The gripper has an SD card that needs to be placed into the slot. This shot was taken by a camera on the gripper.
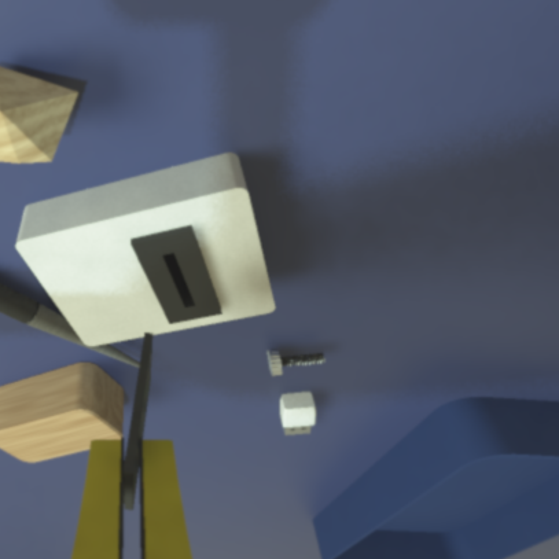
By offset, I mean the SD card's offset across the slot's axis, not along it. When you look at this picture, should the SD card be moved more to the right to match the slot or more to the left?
right
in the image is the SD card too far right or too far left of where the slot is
too far left
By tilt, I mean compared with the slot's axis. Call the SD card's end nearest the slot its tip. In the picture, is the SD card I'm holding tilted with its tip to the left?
No
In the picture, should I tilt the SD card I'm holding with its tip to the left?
Yes
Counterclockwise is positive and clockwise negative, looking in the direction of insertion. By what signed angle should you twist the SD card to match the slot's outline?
+18°
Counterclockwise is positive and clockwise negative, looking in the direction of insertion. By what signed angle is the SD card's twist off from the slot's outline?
-18°
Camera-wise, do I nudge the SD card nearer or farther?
nearer
